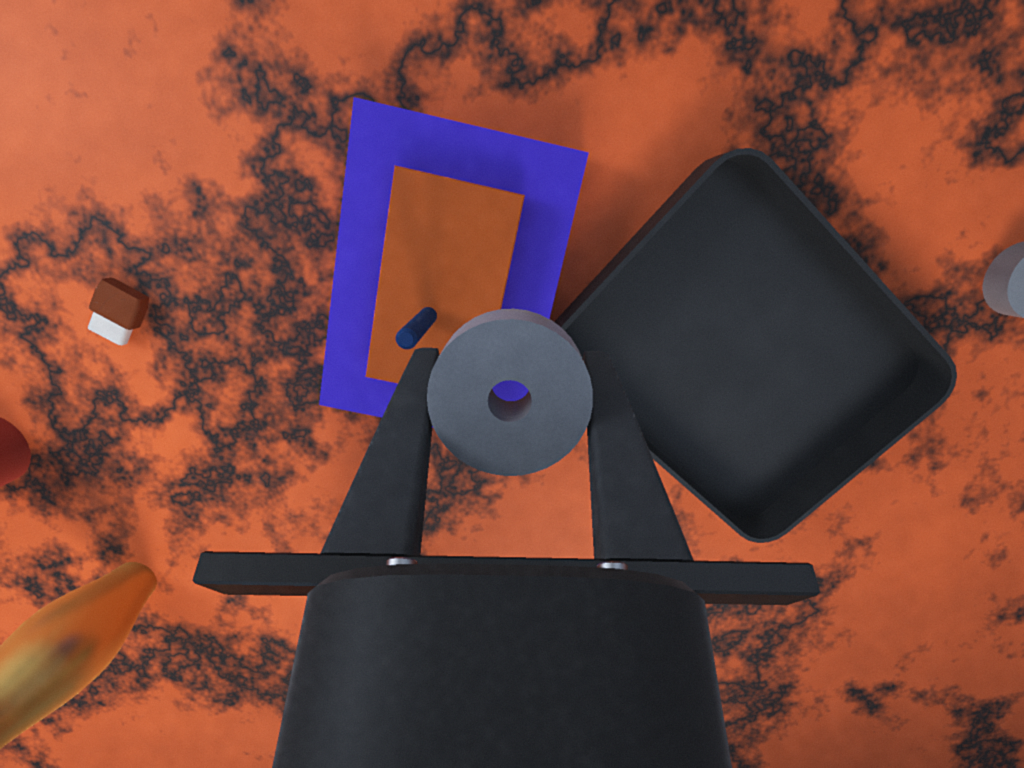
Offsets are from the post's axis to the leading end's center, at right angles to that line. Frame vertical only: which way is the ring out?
Toward the top
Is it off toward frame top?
Yes
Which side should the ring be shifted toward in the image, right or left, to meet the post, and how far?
Left, 38.0 mm
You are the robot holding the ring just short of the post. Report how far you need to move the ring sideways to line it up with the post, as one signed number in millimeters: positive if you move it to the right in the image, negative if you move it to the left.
-38.0 mm
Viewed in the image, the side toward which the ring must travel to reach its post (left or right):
Left
